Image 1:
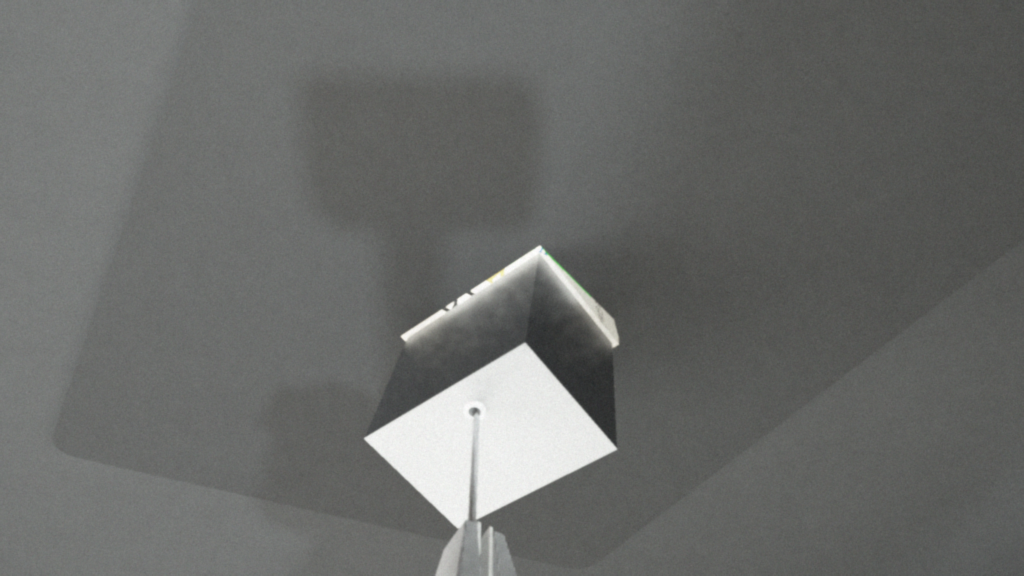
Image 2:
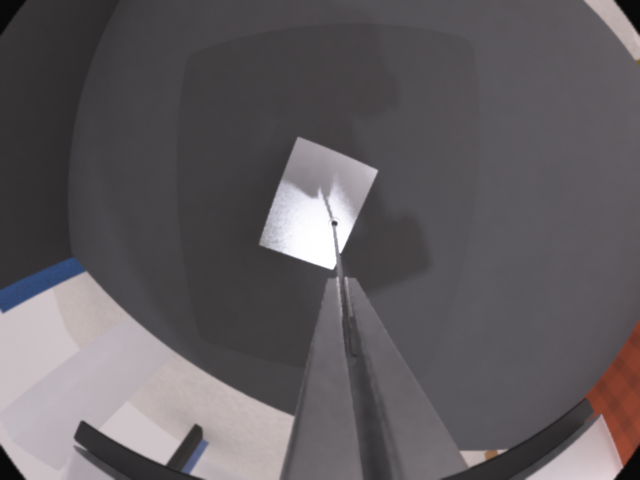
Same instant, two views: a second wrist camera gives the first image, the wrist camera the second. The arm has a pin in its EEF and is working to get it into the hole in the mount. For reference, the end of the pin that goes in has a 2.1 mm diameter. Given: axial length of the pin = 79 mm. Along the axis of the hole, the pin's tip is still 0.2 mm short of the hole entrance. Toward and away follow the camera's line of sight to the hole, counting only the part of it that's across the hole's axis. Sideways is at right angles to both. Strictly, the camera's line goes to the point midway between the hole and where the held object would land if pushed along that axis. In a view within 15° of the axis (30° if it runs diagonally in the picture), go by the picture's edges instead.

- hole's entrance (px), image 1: x=474, y=412
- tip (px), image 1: x=476, y=412
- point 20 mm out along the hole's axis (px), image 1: x=463, y=462
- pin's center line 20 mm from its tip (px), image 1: x=474, y=458
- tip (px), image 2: x=333, y=224
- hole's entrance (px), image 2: x=334, y=223
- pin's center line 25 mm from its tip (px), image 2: x=336, y=249
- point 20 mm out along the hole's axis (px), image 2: x=340, y=238
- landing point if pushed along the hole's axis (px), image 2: x=333, y=224
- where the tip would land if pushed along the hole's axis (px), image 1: x=476, y=411
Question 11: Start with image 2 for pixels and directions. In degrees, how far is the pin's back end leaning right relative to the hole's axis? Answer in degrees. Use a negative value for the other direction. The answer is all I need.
-6
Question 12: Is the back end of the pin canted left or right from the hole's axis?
left
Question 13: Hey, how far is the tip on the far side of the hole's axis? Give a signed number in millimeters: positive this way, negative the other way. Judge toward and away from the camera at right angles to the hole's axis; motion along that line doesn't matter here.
+0.3
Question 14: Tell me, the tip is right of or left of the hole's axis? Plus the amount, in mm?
0.5 mm left
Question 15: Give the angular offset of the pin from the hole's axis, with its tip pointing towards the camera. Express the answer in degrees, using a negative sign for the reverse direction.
+4
